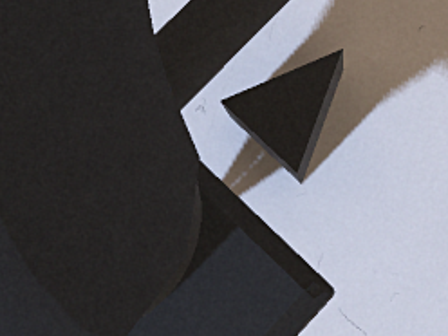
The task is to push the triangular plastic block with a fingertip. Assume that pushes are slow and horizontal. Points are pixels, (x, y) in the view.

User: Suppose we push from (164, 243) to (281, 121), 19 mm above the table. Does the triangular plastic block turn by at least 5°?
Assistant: No.
